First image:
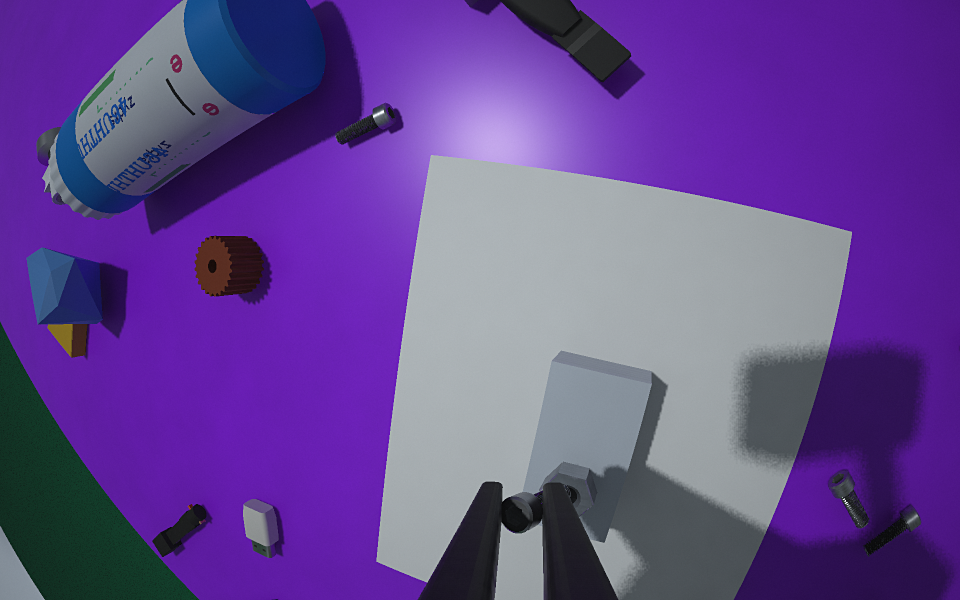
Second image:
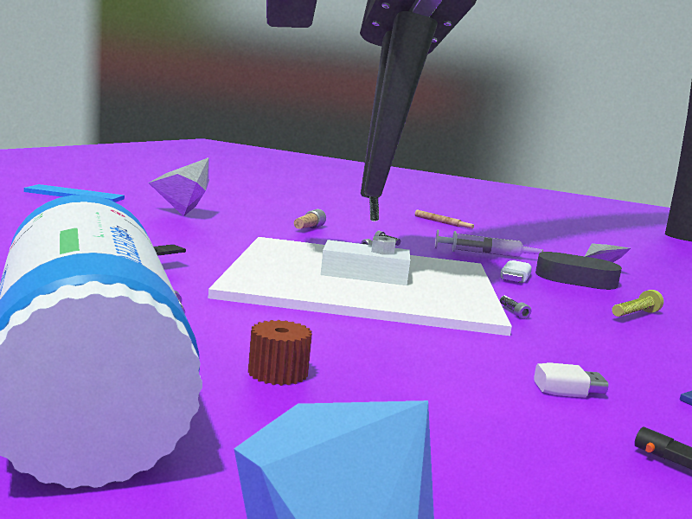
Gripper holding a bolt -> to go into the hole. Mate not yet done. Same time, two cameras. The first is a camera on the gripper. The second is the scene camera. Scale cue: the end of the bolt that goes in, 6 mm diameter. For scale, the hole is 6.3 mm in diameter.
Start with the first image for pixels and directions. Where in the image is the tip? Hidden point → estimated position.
(561, 493)
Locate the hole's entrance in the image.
(566, 498)
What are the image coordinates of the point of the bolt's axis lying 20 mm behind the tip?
(524, 511)
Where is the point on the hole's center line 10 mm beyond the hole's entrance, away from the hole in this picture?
(560, 513)
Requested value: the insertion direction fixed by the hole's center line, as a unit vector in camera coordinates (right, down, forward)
[0.33, -0.09, 0.94]
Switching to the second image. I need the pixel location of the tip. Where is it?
(374, 219)
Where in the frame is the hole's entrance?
(384, 238)
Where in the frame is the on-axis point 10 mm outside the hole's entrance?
(386, 223)
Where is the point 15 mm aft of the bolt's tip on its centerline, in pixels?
(373, 198)
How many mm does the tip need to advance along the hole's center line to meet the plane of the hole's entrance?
12 mm
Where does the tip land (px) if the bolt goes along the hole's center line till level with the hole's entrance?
(372, 237)
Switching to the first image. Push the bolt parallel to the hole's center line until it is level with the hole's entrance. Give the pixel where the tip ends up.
(568, 475)
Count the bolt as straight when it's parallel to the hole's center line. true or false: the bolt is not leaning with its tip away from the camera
false
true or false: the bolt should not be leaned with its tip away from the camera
true
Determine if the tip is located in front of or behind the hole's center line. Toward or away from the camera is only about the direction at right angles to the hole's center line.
In front
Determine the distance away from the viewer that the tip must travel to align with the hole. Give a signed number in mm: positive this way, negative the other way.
8
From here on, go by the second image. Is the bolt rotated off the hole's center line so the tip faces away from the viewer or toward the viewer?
Away
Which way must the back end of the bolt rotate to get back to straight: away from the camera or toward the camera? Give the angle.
Away from the camera, 19°
